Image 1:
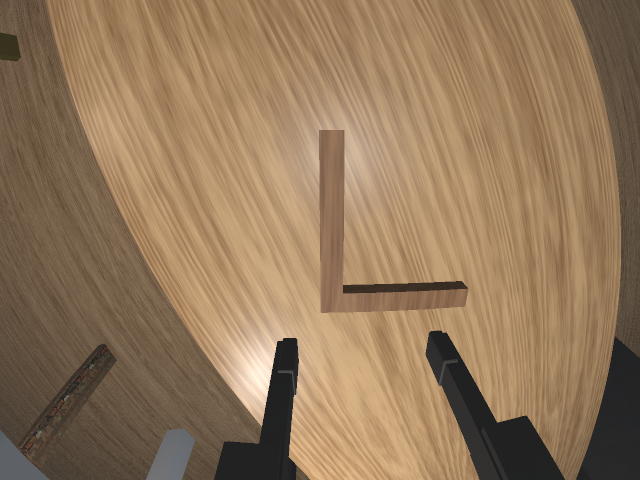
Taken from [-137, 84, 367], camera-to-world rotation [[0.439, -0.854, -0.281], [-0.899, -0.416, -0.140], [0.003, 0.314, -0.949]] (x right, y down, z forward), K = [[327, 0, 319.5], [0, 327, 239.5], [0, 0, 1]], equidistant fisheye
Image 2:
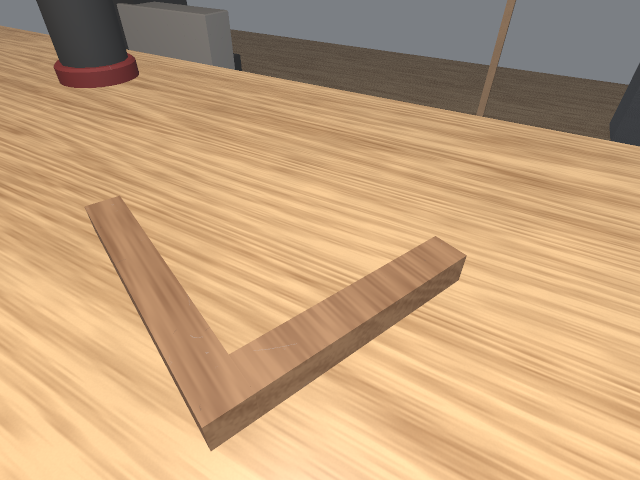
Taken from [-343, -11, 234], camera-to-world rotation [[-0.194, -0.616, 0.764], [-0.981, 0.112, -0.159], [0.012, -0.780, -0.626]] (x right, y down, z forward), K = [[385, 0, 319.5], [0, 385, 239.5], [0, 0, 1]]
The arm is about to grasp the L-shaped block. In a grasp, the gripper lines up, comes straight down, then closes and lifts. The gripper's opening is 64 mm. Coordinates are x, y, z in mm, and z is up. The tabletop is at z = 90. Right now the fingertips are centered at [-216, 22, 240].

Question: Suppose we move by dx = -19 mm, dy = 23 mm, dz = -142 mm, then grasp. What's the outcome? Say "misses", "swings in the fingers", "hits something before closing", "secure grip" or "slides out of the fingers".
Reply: secure grip

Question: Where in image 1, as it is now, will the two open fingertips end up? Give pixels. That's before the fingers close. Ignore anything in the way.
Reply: [275, 257] and [346, 255]

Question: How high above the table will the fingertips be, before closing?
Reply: 7 mm

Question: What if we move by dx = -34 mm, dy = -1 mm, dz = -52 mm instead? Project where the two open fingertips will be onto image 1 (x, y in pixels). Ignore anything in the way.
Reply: [283, 338] and [378, 335]

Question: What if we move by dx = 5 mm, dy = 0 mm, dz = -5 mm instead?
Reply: [303, 337] and [430, 330]
